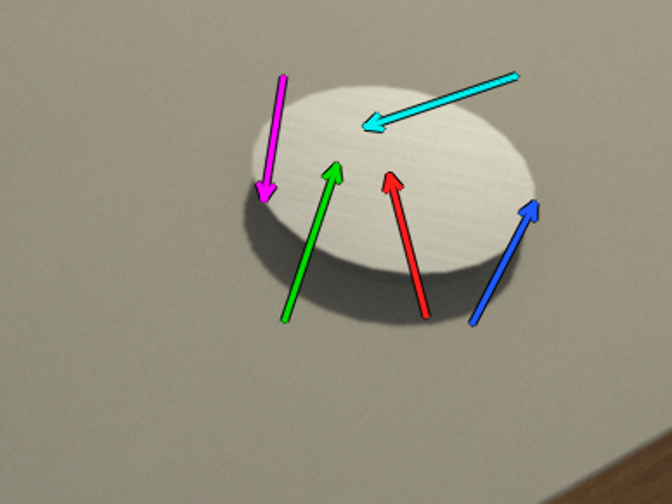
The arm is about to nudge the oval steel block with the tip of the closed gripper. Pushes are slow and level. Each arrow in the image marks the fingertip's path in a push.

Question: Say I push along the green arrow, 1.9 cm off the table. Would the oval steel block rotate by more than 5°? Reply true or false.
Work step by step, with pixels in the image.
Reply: The push goes from (284, 320) to (336, 165).
In the image, it goes mostly up.
The center of mass is at (392, 186).
The push's line passes left of the center of mass.
Pushing up, left of the center of mass, turns it clockwise.
Answer: true
